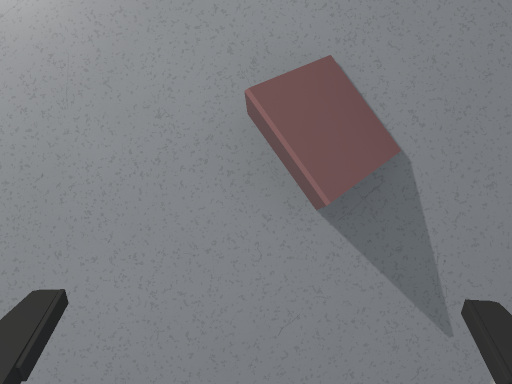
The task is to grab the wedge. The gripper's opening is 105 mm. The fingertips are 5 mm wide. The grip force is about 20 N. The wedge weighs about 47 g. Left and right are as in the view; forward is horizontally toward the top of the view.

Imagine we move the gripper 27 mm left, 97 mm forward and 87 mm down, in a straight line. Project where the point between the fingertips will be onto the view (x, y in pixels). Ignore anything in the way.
(206, 65)

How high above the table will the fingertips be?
1 mm

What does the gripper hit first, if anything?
The wedge

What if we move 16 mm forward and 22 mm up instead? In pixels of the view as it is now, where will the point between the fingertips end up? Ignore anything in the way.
(262, 240)

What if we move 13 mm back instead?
(263, 349)

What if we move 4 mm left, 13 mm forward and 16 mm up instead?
(246, 253)

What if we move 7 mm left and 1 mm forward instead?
(237, 295)

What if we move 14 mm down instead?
(263, 293)

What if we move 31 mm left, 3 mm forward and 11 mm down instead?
(156, 284)
